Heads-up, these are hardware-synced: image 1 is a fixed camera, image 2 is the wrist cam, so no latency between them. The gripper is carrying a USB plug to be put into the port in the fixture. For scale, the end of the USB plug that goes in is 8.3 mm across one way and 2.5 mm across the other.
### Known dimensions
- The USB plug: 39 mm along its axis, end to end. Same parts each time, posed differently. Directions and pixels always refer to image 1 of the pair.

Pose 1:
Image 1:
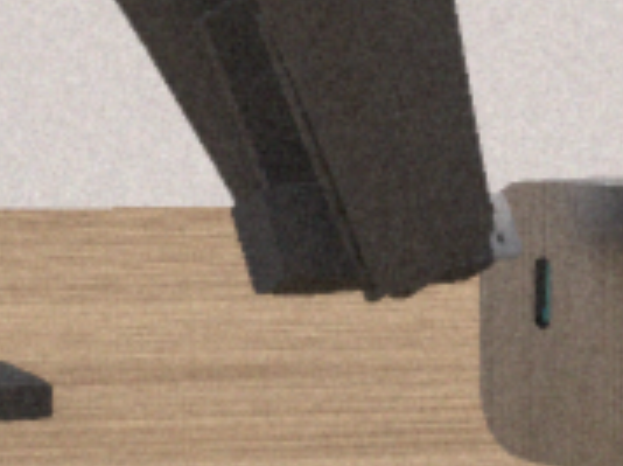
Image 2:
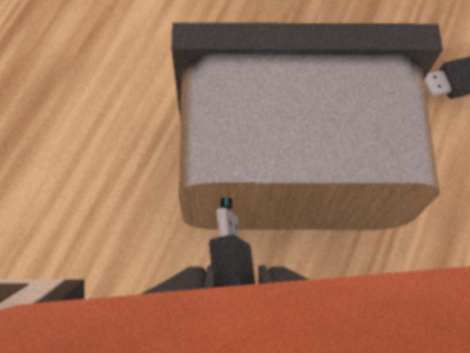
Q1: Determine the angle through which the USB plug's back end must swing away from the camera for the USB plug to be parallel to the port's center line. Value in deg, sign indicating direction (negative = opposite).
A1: 6

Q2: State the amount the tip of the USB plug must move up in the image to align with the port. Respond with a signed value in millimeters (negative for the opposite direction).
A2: -8.1

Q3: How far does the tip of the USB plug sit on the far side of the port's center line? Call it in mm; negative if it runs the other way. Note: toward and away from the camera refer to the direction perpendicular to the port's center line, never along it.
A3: -0.9

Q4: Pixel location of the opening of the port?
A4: (542, 293)

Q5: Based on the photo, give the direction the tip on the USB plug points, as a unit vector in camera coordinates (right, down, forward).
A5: [0.73, -0.06, 0.68]

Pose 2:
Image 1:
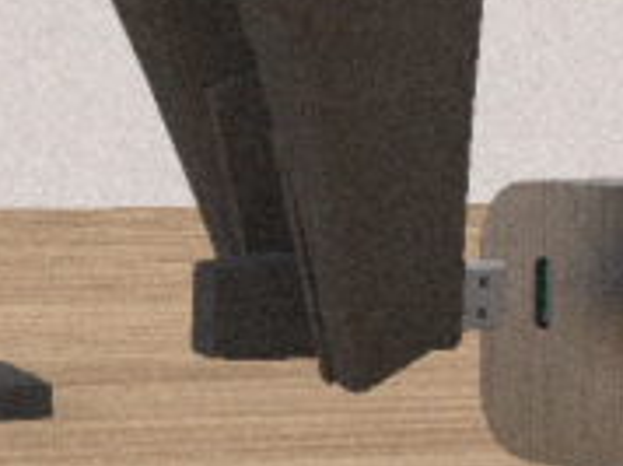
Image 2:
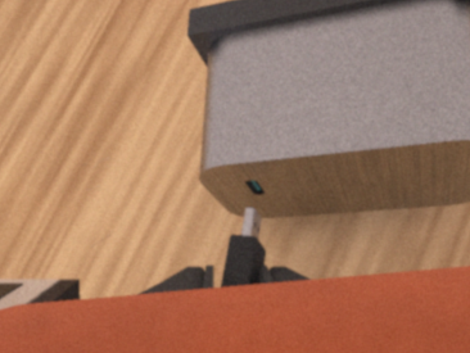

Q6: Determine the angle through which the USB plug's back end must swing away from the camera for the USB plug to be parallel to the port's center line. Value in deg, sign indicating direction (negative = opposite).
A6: -7

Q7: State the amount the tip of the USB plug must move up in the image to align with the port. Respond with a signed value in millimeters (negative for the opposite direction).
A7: -0.2

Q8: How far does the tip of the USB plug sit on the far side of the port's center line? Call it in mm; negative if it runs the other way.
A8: 0.1

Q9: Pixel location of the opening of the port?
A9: (542, 293)

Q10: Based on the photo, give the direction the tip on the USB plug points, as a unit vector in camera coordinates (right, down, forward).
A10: [0.87, -0.04, 0.49]
